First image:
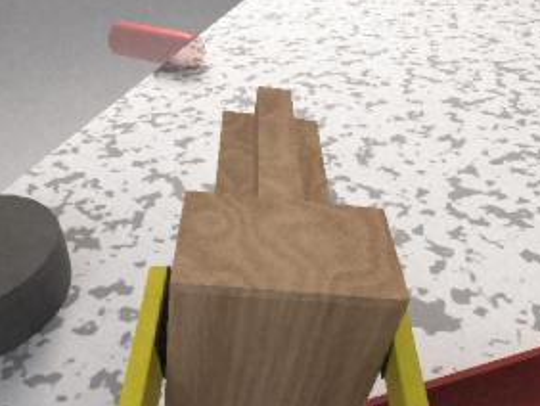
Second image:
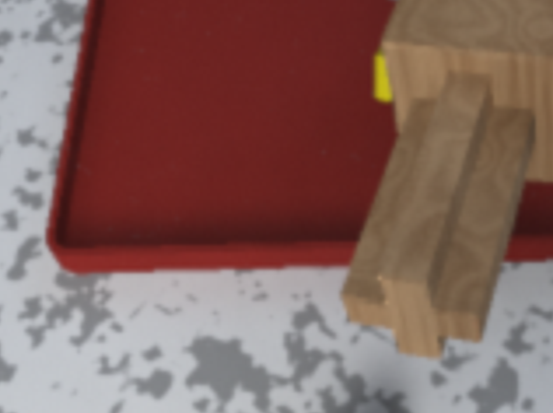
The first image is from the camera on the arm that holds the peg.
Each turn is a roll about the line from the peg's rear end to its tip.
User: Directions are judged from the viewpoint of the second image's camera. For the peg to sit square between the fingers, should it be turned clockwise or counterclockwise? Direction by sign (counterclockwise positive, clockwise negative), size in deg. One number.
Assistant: -8
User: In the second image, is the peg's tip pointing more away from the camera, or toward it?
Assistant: toward
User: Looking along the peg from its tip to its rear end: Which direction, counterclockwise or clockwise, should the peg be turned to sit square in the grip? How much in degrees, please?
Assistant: clockwise, 8°
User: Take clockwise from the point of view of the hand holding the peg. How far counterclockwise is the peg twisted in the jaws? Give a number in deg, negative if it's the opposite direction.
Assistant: -8
